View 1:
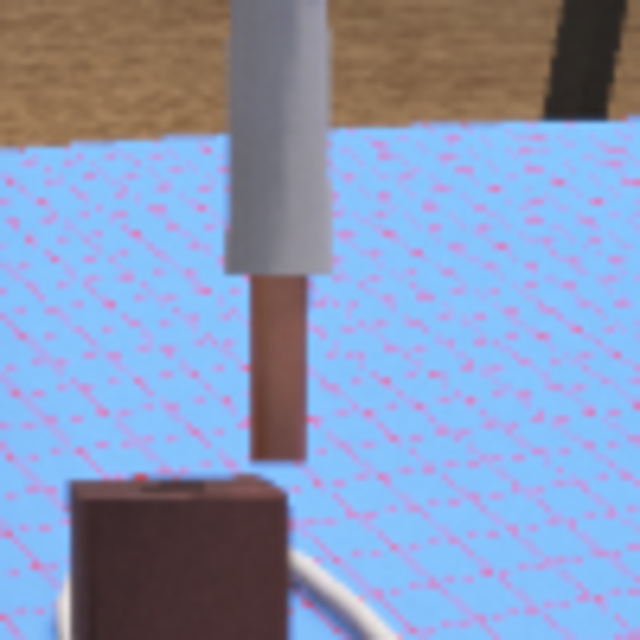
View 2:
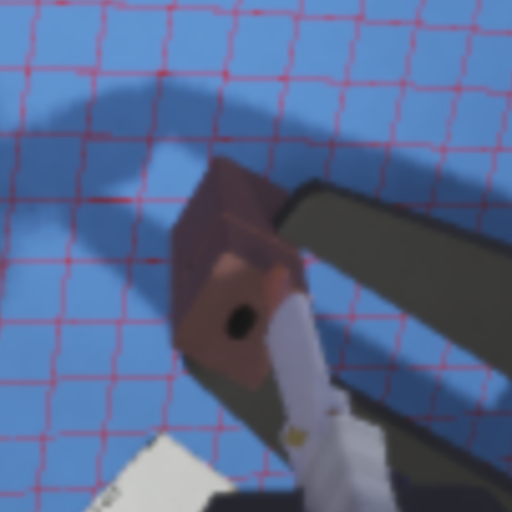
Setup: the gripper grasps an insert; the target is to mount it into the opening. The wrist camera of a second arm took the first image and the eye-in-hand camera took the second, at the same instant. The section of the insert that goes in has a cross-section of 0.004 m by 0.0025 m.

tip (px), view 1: [278, 462]
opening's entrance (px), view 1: [175, 487]
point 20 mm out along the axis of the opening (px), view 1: [169, 184]
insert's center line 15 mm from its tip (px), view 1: [279, 235]
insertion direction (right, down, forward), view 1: [0.02, 0.97, 0.25]
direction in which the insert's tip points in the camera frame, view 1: [0.01, 0.95, 0.30]
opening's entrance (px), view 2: [240, 322]
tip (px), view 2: [275, 280]
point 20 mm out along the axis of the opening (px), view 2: [247, 392]
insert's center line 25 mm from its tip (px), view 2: [300, 370]
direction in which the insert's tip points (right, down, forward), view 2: [-0.12, -0.52, 0.85]
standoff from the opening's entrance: 2 mm
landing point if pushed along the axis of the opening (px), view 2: [275, 276]
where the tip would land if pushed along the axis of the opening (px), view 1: [278, 484]
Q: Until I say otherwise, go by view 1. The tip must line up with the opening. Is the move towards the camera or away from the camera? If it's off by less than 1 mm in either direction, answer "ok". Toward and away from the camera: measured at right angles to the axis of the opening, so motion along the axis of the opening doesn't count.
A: ok
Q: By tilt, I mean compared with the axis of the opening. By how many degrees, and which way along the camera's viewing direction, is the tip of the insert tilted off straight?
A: 3° away from the camera
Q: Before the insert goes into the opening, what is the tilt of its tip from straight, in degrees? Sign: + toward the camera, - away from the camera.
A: -3°
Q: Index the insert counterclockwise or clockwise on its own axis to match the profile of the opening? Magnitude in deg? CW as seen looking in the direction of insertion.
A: Unclear from this view: probably between 28° clockwise and 8° counterclockwise. I'd look again from closer, or from another side.
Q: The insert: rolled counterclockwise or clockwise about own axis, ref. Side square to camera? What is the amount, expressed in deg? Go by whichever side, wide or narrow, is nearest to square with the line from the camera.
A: Can't tell exactly from this view: somewhere between 2° clockwise and 48° counterclockwise. I'd look again from closer, or from another side.
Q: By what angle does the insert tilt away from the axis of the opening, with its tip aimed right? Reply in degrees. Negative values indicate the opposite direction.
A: -1
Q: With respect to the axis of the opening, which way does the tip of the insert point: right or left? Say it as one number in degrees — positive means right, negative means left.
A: -1
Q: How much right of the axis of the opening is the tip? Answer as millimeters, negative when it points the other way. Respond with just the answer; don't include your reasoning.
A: 7
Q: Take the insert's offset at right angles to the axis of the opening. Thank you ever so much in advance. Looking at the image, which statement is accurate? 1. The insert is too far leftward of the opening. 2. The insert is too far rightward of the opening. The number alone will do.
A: 2
